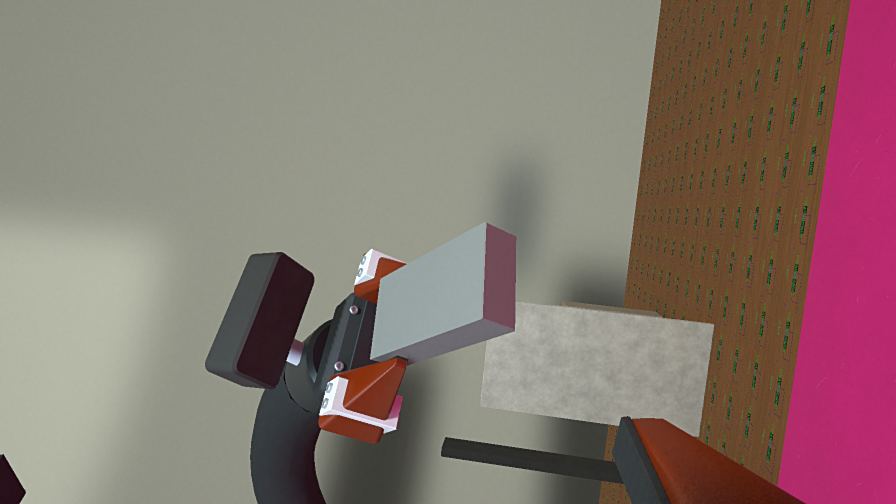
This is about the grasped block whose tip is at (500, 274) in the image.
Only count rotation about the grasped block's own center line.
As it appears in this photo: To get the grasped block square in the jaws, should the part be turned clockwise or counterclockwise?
Clockwise

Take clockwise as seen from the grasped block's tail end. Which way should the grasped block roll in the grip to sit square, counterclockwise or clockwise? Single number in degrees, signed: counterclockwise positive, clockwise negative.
6

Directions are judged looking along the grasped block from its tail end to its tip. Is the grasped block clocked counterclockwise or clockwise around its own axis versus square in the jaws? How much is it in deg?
6 degrees clockwise

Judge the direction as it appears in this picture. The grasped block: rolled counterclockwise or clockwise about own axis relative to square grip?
Counterclockwise

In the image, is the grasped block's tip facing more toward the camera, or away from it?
Toward
